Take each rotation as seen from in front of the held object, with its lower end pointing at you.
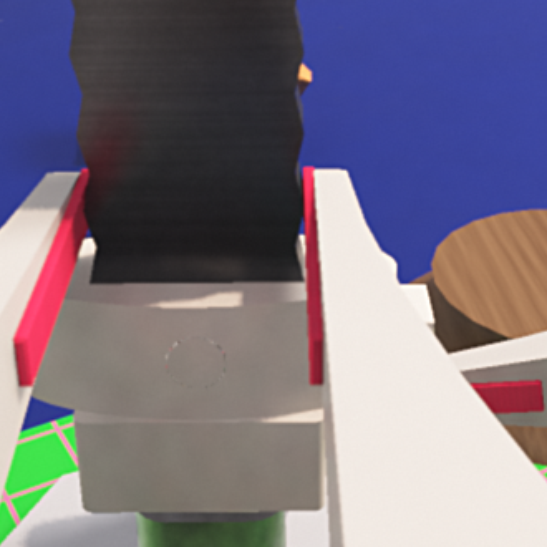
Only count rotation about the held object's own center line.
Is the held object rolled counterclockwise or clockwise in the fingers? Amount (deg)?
0.0°
